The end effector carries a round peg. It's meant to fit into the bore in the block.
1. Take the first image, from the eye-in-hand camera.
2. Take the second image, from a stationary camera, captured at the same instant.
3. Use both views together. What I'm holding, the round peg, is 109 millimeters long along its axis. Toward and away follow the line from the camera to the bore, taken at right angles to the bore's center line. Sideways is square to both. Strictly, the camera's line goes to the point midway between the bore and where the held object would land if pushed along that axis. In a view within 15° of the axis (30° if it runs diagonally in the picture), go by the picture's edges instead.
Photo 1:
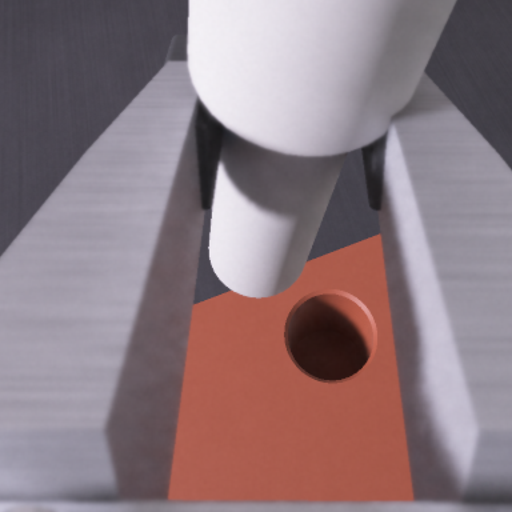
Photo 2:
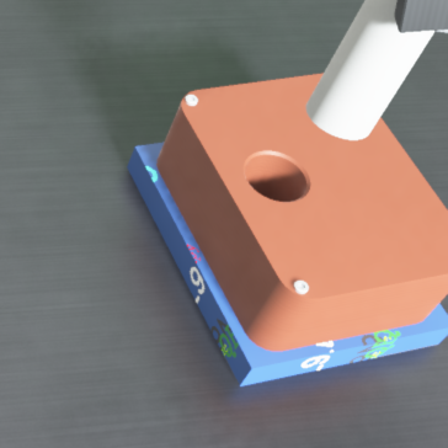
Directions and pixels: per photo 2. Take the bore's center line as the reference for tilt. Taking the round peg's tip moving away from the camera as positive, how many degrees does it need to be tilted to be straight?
8°

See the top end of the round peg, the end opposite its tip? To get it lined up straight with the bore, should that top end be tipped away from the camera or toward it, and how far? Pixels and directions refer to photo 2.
Toward the camera, 8 degrees.

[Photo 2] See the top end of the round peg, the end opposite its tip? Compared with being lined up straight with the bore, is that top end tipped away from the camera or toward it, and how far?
Away from the camera, 8 degrees.

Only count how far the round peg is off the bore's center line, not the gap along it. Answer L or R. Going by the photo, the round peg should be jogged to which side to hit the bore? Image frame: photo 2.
L

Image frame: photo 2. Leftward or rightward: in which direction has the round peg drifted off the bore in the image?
Rightward

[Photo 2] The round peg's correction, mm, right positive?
-8.0 mm

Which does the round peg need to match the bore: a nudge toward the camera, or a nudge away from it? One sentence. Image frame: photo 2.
It needs a nudge away from the camera.

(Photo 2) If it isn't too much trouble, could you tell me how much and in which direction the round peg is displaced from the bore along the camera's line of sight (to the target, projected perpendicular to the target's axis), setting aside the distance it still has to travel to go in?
16.6 mm toward the camera
